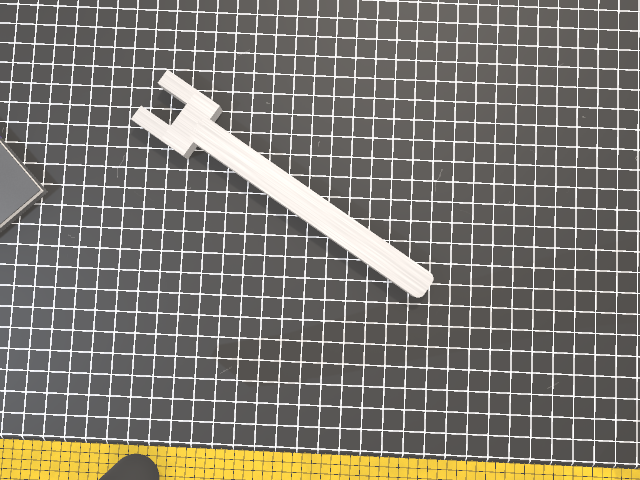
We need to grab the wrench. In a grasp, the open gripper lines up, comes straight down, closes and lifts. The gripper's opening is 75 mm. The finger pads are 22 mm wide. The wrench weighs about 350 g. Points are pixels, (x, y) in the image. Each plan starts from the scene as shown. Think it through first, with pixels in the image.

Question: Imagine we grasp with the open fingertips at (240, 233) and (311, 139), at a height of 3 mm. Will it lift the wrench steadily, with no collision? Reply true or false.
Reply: Way in: clear.
The fingers overlap it by 7 mm from their tips.
Width at the pads: 17 mm
Once gripped, the pads press on it head-on.
Weight: about 350 g
Center of mass: (274, 182), 2 mm horizontally from the middle of where it's gripped
The pads can hold that.
Answer: true

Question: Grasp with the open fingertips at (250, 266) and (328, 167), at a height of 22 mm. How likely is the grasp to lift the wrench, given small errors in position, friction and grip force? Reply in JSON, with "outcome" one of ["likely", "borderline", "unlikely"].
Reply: Way in: clear.
Between the pads: nothing. They close 12 mm short of it.
Answer: {"outcome": "unlikely"}

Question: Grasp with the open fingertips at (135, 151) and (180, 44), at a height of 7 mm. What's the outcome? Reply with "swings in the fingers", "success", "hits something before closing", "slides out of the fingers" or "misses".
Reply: Way in: clear.
The fingers overlap it by 3 mm from their tips.
Width at the pads: 42 mm
Once gripped, the pads press on it about 5° from head-on.
Weight: about 350 g
Center of mass: (274, 182), 89 mm horizontally from the middle of where it's gripped
That's more twist than the pads can resist.
Answer: swings in the fingers

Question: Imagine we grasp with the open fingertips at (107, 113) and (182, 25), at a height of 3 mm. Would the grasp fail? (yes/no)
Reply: Way in: clear.
Between the pads: nothing. They close 4 mm to the side of it.
Answer: yes

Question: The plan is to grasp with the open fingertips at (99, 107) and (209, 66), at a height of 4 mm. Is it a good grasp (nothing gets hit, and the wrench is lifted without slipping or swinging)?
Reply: Way in: clear.
The fingers overlap it by 6 mm from their tips.
Width at the pads: 15 mm
Once gripped, the pads press on it about 20° from head-on.
Weight: about 350 g
Center of mass: (274, 182), 91 mm horizontally from the middle of where it's gripped
That's more twist than the pads can resist.
Answer: No
